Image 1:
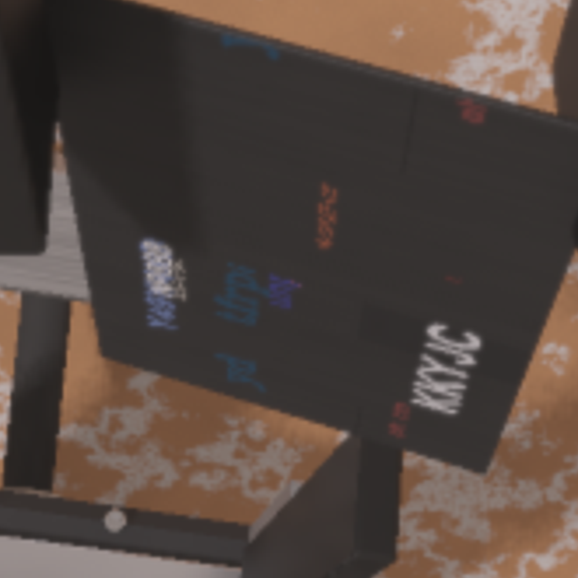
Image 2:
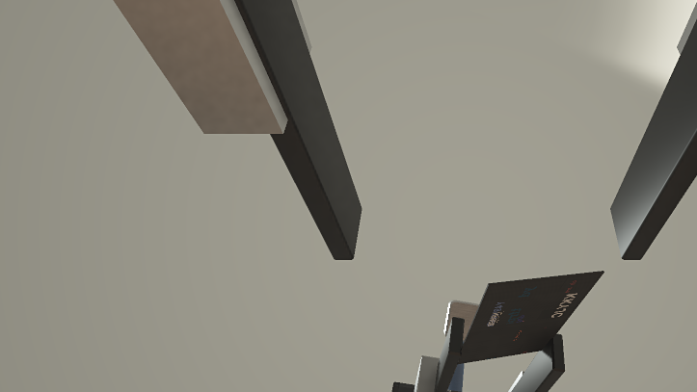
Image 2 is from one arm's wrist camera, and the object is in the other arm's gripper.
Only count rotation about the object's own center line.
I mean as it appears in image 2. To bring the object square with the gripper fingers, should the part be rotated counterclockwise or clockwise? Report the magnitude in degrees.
18 degrees clockwise

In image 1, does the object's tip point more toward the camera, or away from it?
away

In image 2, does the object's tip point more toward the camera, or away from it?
toward

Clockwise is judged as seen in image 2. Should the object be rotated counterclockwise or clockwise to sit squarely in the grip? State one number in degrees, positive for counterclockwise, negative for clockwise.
-18
